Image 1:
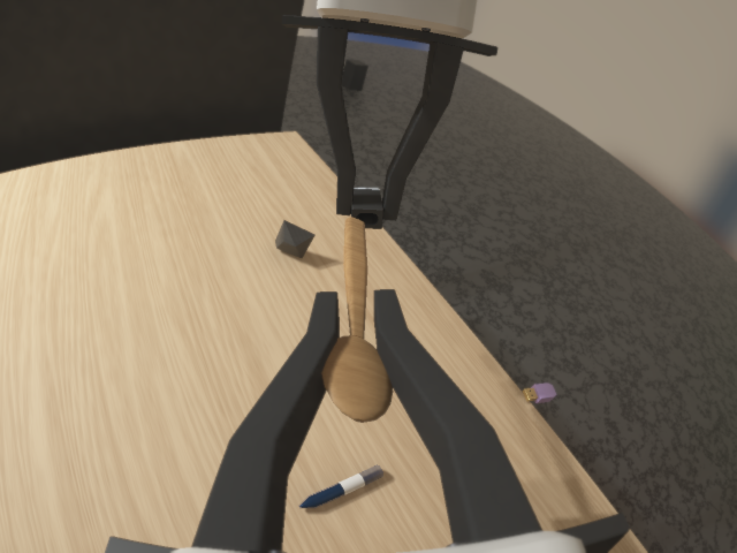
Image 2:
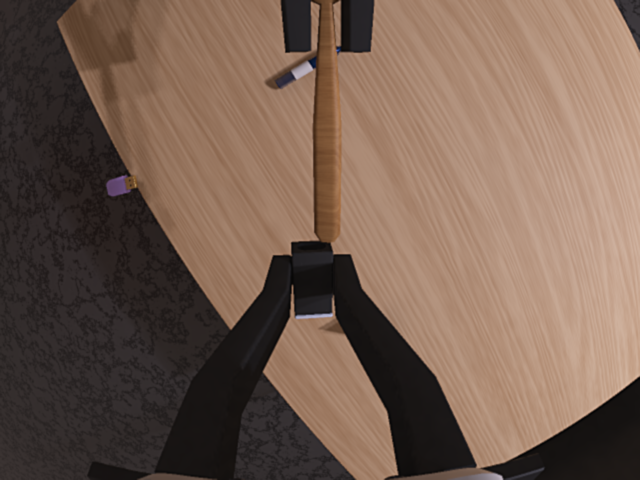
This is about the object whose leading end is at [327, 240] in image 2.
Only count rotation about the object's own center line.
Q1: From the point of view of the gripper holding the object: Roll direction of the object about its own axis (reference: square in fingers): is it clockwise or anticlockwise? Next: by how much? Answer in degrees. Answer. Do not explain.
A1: 25° clockwise
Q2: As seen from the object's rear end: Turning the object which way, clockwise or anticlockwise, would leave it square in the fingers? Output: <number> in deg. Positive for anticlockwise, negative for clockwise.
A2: 25
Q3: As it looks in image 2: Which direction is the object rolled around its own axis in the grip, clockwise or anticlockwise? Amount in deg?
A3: 25° clockwise
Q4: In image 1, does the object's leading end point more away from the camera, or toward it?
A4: away
